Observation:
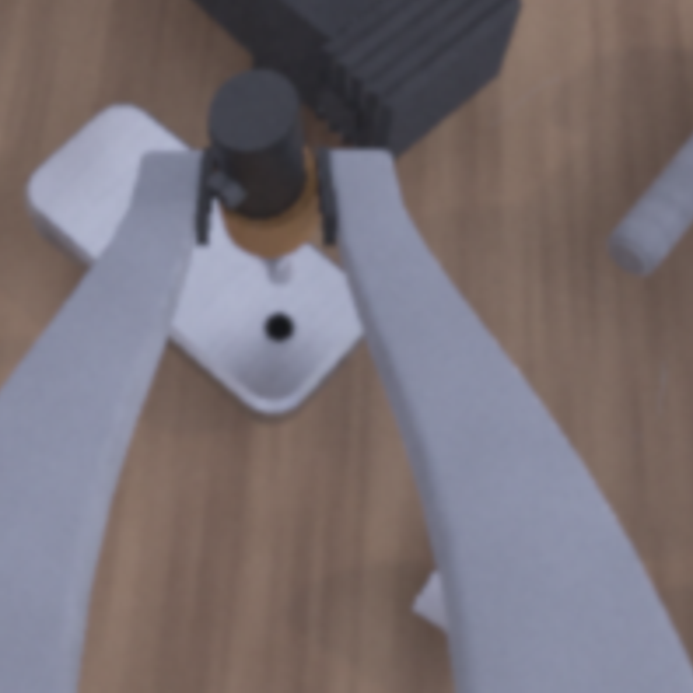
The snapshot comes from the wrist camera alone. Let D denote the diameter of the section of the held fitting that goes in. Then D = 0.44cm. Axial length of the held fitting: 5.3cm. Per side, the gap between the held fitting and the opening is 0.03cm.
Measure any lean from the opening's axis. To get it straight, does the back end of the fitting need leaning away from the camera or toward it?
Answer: Away from the camera

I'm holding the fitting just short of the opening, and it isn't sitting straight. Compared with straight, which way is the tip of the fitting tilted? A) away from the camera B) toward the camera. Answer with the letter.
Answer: A

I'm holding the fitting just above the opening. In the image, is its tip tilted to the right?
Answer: Yes

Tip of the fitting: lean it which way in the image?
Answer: Left

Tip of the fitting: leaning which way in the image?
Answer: Right

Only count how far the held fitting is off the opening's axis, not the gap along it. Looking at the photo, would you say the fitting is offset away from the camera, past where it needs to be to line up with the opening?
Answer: Yes

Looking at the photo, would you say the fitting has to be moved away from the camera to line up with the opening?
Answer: No
